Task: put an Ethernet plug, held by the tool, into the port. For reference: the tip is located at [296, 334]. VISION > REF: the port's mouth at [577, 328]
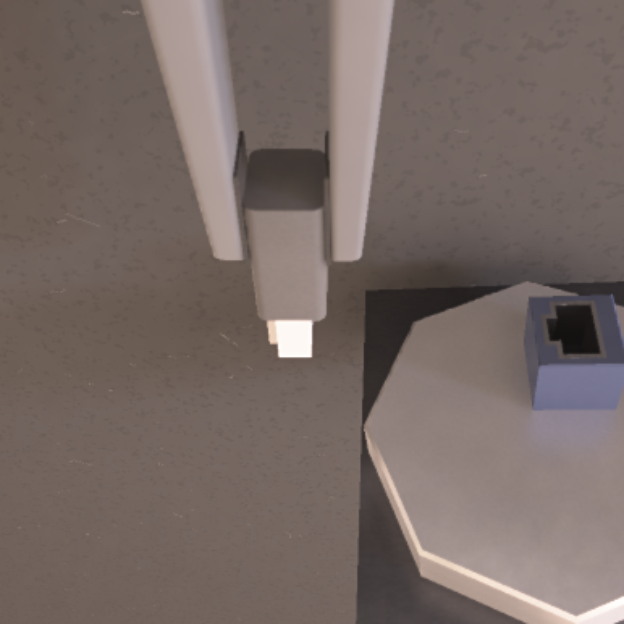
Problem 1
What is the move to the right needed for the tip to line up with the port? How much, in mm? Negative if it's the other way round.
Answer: 58

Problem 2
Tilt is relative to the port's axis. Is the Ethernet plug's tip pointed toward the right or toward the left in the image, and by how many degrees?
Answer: Toward the left, 7°

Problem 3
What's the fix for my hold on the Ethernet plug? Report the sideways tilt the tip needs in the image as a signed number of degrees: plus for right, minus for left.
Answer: 7°

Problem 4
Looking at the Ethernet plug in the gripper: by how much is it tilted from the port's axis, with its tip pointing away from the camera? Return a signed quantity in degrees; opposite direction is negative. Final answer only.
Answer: 0

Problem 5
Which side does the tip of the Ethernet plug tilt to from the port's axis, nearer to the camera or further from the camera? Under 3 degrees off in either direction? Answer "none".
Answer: none

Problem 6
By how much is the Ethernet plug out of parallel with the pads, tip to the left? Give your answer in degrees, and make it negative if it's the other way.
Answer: 0
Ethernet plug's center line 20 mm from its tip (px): [292, 276]
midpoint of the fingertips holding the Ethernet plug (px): [288, 241]
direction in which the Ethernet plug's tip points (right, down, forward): [0.03, 0.65, 0.76]
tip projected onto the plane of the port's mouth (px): [297, 339]
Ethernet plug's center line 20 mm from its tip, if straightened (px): [279, 276]
